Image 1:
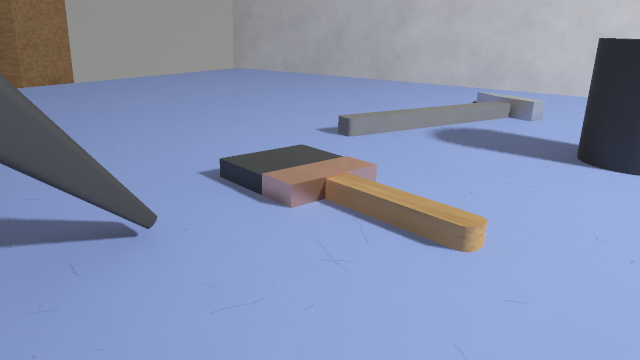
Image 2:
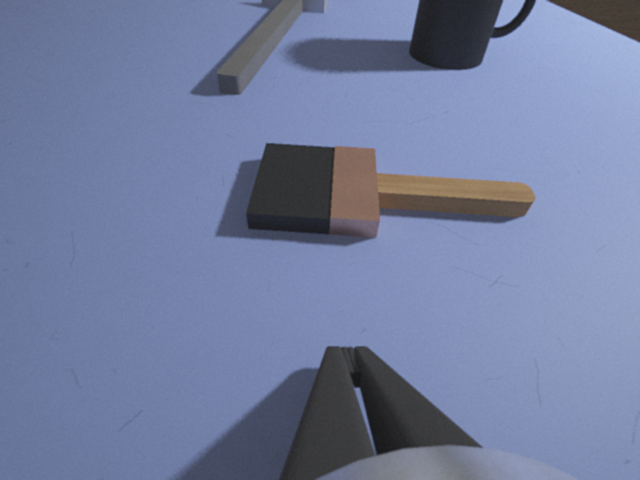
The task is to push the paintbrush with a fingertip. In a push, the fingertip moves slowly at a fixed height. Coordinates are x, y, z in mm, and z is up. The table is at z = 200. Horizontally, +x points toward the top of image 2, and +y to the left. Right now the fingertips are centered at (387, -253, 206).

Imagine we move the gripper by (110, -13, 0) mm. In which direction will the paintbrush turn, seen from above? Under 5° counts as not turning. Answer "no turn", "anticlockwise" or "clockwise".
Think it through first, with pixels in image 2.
The push goes from (347, 353) to (360, 183).
In image 2, it goes mostly up.
The center of mass is at (359, 188).
The push's line passes through the center of mass.
Pushing up, through the center of mass, slides it with almost no turn.
Answer: no turn

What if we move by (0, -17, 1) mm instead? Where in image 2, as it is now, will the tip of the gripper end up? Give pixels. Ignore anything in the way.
(389, 353)

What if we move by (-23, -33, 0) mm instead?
(438, 412)
